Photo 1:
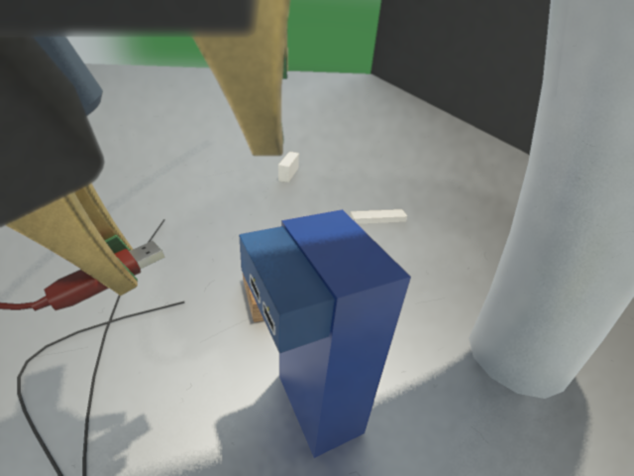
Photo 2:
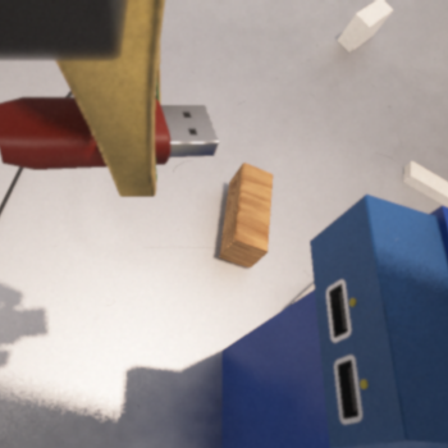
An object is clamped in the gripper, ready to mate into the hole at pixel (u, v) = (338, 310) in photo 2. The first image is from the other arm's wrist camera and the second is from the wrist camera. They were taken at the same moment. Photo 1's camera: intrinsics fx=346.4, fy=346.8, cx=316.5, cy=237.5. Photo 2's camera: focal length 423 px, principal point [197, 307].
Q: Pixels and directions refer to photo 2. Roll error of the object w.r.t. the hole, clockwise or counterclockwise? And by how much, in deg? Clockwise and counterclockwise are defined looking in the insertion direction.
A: counterclockwise, 3.5°
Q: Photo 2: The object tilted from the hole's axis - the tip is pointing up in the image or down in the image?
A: up
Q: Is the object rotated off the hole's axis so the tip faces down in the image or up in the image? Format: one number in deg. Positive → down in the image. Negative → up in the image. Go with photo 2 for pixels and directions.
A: -17.6
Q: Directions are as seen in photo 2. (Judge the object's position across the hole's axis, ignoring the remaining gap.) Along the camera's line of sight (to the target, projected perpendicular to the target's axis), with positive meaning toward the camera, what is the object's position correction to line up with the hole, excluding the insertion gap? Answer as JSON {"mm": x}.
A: {"mm": 22}
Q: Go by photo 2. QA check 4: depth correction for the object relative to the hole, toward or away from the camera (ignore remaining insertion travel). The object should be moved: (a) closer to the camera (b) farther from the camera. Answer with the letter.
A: a
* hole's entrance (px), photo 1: [254, 288]
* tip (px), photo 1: [159, 248]
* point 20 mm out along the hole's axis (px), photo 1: [209, 300]
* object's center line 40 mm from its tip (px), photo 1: [67, 291]
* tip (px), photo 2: [210, 130]
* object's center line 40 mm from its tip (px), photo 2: [33, 133]
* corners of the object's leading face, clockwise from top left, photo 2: [205, 104], [219, 142], [214, 156], [201, 119]
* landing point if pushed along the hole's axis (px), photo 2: [332, 171]
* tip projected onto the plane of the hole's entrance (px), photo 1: [232, 234]
